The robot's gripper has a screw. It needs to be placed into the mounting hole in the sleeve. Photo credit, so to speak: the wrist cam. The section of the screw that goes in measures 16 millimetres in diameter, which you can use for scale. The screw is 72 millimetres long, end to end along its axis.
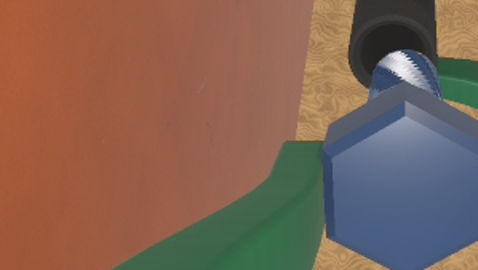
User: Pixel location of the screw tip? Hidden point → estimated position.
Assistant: (405, 81)
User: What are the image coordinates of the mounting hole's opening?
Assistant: (392, 57)
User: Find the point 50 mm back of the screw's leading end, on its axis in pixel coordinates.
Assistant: (405, 150)
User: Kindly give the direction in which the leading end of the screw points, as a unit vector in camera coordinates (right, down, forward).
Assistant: [-0.01, -0.33, 0.94]
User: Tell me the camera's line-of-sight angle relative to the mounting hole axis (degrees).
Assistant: 27 degrees
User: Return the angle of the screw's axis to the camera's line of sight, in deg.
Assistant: 14 degrees
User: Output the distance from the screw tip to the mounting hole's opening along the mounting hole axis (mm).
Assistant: 11.6 mm
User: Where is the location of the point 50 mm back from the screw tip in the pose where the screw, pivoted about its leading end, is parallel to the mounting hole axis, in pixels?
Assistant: (401, 213)
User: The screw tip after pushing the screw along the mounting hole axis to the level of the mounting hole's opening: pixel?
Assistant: (405, 58)
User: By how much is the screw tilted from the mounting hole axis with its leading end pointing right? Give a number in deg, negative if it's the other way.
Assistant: 0
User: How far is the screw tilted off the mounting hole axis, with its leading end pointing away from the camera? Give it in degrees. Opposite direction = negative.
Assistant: 15
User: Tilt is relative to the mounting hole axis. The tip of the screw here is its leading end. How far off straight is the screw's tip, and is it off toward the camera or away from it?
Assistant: 15°, away from the camera
